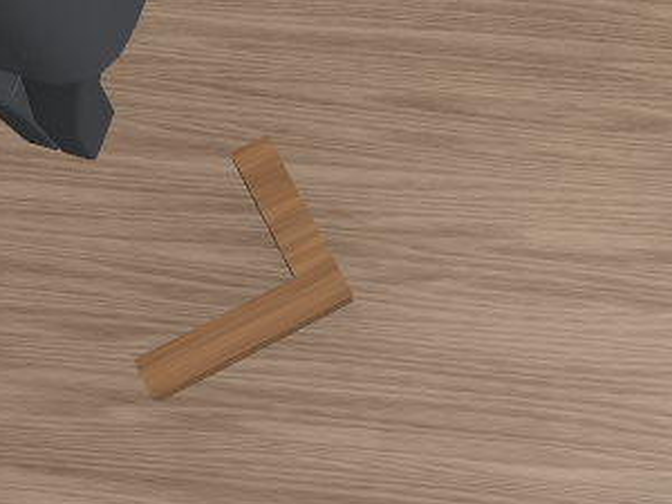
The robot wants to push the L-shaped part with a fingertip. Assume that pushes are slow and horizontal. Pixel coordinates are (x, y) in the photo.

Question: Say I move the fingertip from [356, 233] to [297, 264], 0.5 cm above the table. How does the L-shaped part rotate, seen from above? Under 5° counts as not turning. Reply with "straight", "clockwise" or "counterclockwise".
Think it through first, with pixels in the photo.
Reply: In the photo, it goes mostly left.
The center of mass is at [261, 280].
The push's line passes through the center of mass.
Pushing left, through the center of mass, slides it with almost no turn.
Answer: straight
